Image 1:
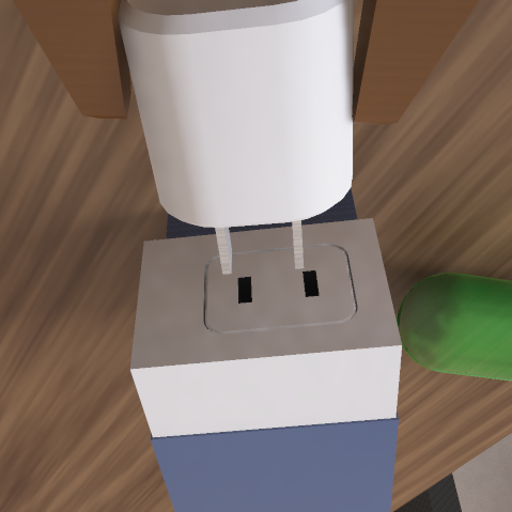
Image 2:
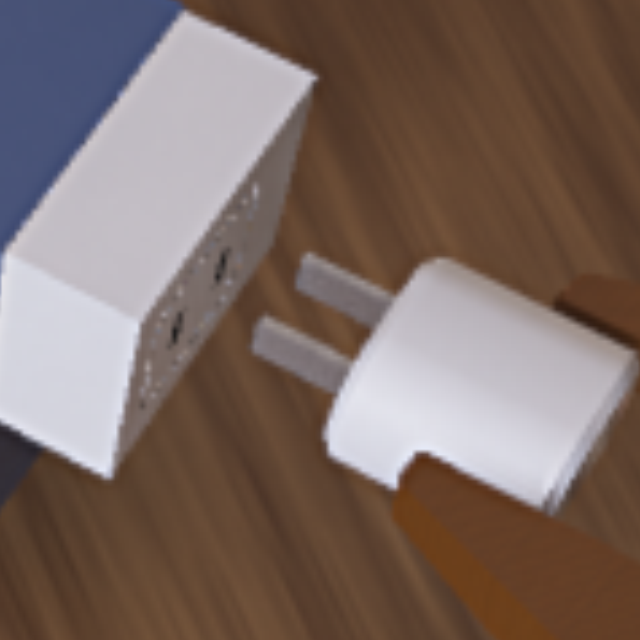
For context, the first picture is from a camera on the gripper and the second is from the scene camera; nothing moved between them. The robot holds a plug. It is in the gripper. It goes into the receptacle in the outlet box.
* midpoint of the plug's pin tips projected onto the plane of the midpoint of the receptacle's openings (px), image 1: (267, 303)
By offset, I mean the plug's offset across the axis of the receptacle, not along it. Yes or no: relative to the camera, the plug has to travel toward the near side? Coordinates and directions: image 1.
No
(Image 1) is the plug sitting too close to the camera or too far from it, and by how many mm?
too close to the camera, 4.6 mm
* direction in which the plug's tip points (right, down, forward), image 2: [-0.84, -0.49, 0.21]
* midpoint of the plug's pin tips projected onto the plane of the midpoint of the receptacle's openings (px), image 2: (211, 266)
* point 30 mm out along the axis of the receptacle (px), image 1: (264, 146)
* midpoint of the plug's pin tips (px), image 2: (278, 300)
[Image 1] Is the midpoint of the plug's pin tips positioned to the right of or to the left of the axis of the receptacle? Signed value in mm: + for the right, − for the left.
-2.2
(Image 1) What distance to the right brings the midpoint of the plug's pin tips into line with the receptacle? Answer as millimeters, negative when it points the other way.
2.2
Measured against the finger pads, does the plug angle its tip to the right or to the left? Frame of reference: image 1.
right
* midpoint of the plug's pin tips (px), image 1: (263, 261)
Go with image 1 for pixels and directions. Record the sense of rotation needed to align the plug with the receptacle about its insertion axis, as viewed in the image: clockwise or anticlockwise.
anticlockwise
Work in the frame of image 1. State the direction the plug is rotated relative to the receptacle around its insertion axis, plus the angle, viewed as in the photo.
clockwise, 2.1°
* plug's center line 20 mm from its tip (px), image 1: (252, 162)
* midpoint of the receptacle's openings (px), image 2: (199, 297)
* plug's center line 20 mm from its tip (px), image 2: (409, 367)
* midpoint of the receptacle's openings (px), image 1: (277, 286)
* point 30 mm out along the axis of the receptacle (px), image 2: (393, 397)
